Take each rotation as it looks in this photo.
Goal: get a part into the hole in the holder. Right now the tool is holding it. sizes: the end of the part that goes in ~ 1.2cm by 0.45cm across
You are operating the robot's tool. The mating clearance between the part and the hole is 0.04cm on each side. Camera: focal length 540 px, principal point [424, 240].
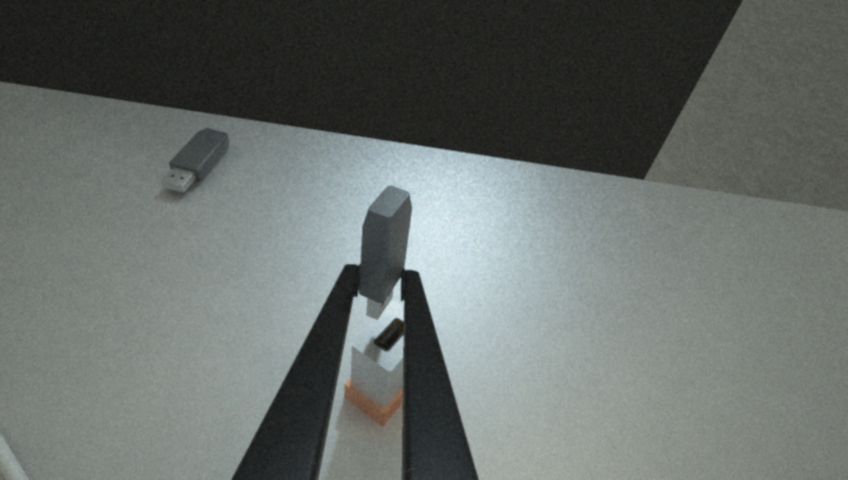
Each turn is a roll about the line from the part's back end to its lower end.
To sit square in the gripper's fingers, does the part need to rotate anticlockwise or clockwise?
Anticlockwise
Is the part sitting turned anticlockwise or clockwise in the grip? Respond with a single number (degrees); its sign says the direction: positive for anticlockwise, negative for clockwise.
-23
